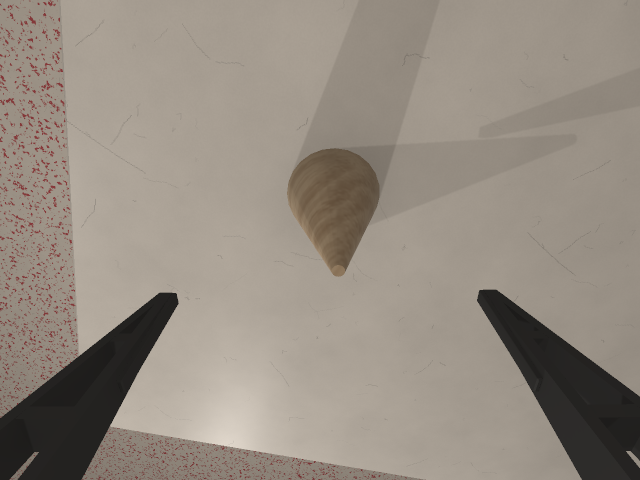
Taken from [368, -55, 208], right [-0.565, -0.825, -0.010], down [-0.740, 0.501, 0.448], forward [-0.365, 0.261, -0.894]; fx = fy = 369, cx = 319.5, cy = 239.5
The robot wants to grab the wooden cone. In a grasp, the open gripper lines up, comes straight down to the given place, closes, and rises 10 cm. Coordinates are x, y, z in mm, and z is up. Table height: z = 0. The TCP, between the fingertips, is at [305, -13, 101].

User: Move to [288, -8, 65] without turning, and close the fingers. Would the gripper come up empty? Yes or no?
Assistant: Yes
